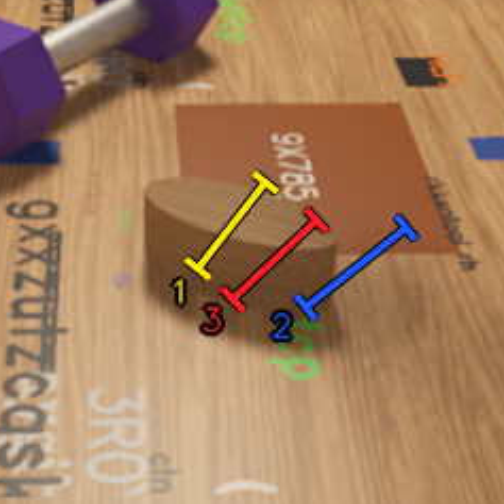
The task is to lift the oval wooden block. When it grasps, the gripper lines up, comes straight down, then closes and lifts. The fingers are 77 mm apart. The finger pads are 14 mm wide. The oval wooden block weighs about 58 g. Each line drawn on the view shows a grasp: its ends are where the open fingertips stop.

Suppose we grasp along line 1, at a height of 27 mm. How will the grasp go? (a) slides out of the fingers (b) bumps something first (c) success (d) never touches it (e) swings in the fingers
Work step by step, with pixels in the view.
Open fingertips: (197, 268) and (265, 182)
Way in: clear.
The fingers overlap it by 7 mm from their tips.
Width at the pads: 39 mm
Once gripped, the pads press on it head-on.
Weight: about 58 g
Center of mass: (237, 244), 3 mm horizontally from the middle of where it's gripped
The pads can hold that.
Answer: c
